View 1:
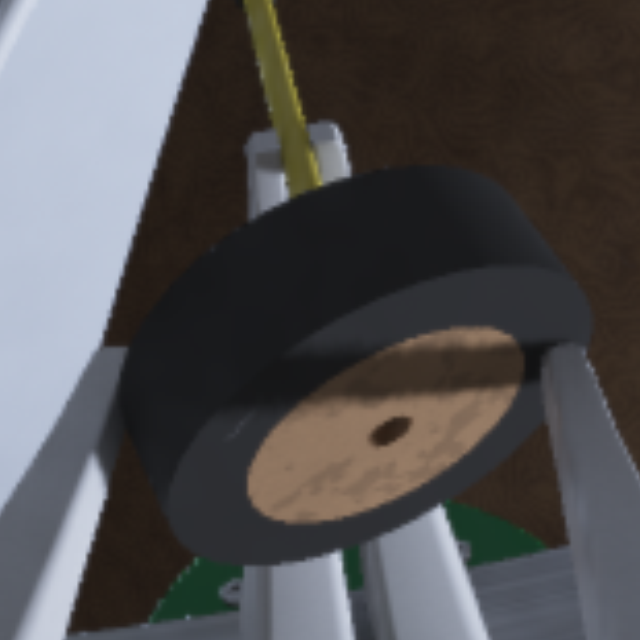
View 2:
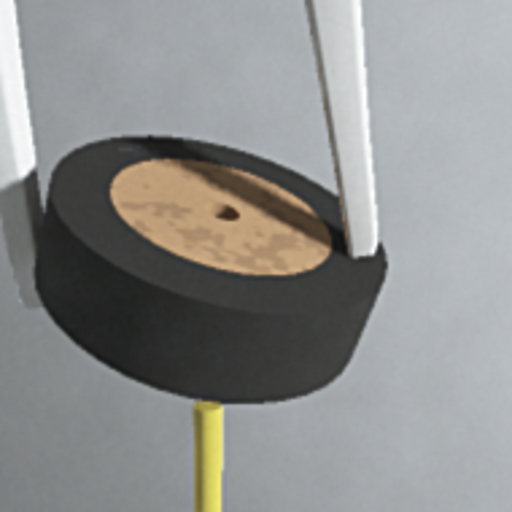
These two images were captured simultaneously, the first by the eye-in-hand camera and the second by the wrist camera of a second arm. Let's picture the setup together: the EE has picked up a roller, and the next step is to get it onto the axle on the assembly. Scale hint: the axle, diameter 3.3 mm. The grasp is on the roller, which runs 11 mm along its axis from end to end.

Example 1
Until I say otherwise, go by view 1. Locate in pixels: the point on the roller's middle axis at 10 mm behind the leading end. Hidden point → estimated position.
[381, 417]

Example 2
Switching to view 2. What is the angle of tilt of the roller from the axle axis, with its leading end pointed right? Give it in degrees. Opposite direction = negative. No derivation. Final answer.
-14

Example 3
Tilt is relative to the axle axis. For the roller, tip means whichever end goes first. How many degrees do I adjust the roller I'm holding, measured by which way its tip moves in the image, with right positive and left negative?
14°

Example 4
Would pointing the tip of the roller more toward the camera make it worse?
No

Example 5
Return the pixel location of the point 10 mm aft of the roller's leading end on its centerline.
[219, 222]

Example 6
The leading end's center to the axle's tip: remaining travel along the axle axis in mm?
12.3 mm

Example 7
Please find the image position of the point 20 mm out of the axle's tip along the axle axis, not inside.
[207, 234]

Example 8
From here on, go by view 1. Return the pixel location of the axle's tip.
[321, 250]

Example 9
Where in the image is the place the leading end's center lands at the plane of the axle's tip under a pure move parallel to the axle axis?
[305, 240]

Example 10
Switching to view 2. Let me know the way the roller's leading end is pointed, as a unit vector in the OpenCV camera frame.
[-0.26, 0.82, 0.52]

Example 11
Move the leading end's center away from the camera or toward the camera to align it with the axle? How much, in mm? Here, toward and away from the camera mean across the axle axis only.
1.5 mm toward

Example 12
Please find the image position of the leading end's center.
[196, 299]

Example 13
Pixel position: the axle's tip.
[207, 405]

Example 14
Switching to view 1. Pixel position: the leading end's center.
[326, 325]

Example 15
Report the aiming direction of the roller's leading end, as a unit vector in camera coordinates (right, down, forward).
[-0.44, -0.60, 0.67]

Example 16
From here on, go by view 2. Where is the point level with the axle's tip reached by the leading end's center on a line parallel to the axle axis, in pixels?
[197, 400]
